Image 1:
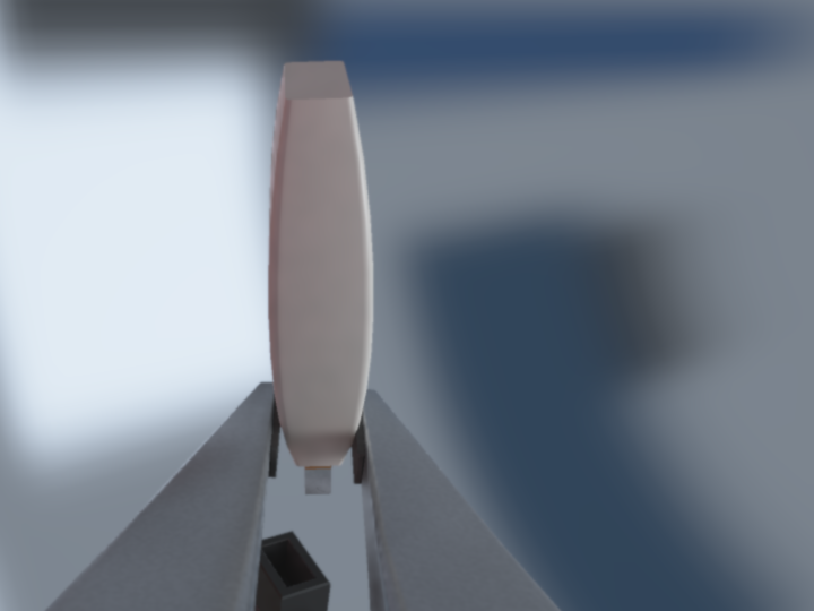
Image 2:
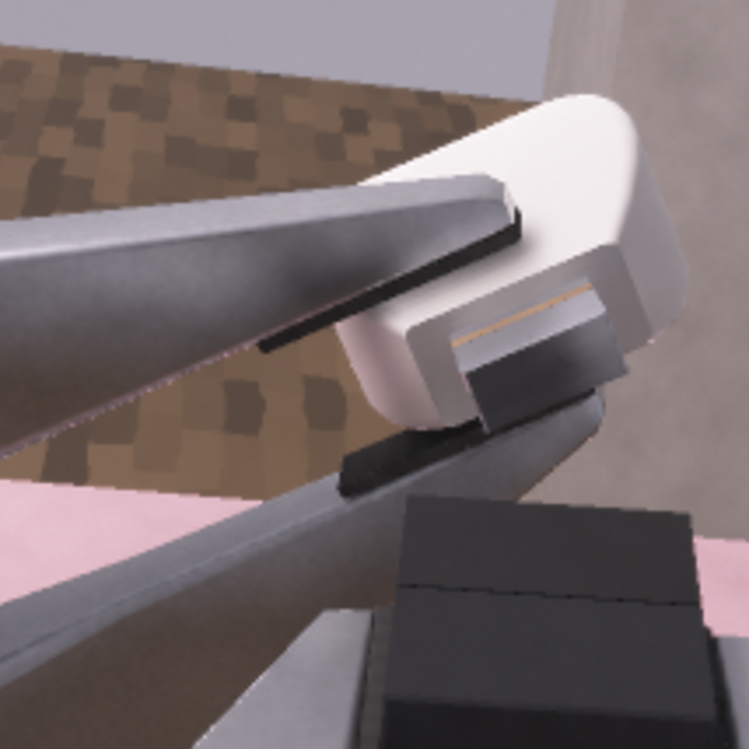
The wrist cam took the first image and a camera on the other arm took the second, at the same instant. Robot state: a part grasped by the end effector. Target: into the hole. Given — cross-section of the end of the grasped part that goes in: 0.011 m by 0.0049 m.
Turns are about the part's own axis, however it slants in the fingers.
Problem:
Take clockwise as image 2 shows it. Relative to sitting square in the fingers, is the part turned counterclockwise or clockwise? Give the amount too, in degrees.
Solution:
3° clockwise
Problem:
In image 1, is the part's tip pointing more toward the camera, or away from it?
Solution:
Away
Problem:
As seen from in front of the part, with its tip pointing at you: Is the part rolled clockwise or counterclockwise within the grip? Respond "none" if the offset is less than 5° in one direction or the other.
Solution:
none
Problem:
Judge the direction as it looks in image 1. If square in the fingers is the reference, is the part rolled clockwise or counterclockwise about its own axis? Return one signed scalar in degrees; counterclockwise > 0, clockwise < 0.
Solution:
3
